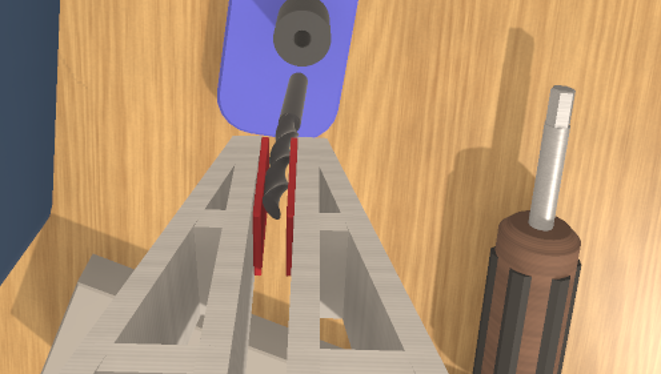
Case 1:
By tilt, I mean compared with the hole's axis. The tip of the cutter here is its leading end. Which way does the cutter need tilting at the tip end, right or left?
Left
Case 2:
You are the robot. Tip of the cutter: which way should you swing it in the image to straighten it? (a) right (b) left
b
